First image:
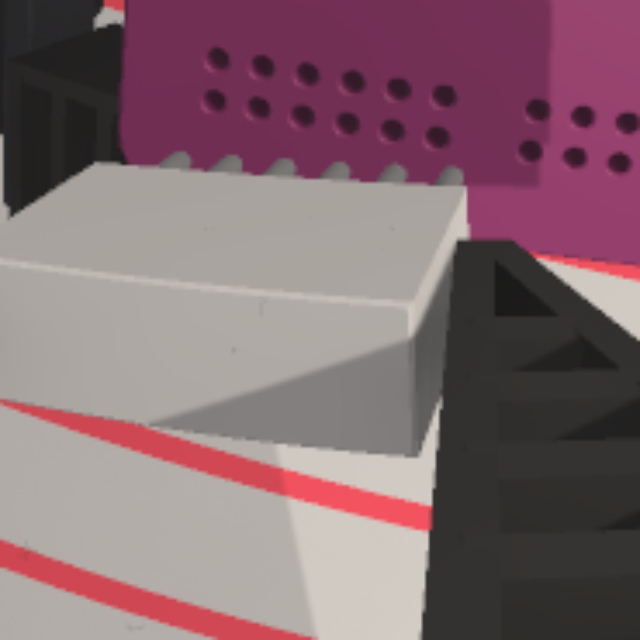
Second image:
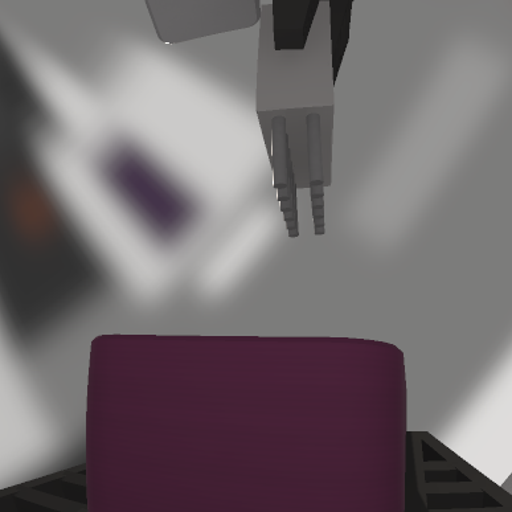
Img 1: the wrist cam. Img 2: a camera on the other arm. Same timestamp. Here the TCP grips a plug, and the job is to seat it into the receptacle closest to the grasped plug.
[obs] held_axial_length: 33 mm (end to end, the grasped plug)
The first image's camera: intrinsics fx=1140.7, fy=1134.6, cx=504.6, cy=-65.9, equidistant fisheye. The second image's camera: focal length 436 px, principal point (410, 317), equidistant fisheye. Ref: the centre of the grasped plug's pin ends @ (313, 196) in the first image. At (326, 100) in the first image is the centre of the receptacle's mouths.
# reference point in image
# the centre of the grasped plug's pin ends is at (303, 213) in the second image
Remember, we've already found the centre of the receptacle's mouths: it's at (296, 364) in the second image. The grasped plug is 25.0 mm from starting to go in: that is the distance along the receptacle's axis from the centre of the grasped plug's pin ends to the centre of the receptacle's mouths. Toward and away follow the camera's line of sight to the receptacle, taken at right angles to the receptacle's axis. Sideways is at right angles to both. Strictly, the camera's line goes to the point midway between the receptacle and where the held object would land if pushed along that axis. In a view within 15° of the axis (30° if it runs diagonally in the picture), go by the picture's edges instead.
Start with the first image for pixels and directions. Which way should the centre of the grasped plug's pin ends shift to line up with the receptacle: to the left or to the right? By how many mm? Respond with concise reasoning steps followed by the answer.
Leading end at (313, 196), receptacle at (326, 100)
Gap along the axis ≈ 25.0 mm
Pushed straight in, it lands at (347, 93)
Its miss has a component of 17.7 px to the right
Scale that way ≈ 9.06 px/mm
Offset = 17.7 / 9.06 = 2.0 mm
=> left, 2.0 mm

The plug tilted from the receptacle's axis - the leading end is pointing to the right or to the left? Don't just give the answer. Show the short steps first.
Leading end at (313, 196)
30 mm back along its center line: (190, 339)
If it were straight, that would be at (249, 395)
The difference has a component of 73.7 px to the left
At about 15.06 px/mm, that's 73.7 / 15.06 = 4.9 mm
Its tail end leans asin(4.9 / 30) = 9° that way, so its leading end points to the right
=> right

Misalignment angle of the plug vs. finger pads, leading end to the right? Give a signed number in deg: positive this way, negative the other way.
8

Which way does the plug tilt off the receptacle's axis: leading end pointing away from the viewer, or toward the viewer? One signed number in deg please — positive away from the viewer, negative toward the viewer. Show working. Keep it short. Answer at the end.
If it were straight, the plug would be seen about 29° from end-on
It's seen about 25° from end-on
Its tail end leans 29 - 25 = 4° toward the viewer, so its leading end points away from the viewer
=> 4

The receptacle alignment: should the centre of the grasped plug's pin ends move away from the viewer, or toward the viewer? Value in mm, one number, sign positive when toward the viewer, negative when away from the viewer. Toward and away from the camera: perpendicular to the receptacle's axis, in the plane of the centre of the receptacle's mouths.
-1.6

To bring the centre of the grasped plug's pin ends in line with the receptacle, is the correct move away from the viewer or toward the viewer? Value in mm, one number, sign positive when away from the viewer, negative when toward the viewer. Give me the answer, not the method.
1.6

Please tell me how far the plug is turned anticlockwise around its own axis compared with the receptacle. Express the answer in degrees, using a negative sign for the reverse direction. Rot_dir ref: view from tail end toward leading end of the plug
10

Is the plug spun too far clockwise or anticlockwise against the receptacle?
anticlockwise

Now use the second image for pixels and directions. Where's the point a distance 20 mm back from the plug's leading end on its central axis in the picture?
(298, 111)

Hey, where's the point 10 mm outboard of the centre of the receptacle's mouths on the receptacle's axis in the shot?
(300, 297)

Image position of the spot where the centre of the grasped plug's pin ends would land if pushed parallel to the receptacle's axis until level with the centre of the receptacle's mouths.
(293, 365)

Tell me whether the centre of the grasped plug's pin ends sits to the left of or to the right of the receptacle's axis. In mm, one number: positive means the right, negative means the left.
-0.6

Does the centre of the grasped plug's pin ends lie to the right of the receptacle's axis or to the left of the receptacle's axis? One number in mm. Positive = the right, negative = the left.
-0.6

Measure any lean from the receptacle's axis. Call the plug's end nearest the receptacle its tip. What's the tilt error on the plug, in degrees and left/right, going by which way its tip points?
8° right

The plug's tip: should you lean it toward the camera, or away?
toward

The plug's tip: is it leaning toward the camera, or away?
away

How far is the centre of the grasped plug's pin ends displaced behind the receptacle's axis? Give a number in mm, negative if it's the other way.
2.5

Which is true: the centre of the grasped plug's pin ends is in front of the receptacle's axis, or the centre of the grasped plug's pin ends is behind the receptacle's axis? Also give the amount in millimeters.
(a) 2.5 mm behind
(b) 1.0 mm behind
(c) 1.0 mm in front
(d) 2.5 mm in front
a
